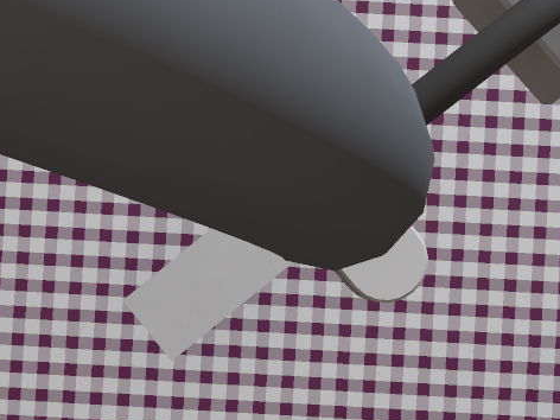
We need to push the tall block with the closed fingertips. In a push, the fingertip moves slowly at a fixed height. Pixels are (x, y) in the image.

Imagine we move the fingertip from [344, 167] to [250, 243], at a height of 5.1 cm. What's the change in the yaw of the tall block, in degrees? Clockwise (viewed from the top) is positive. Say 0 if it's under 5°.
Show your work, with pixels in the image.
In the image, it goes mostly left.
The center of mass is at [210, 280].
The push's line passes through the center of mass.
Pushing left, through the center of mass, slides it with almost no turn.
Answer: 0
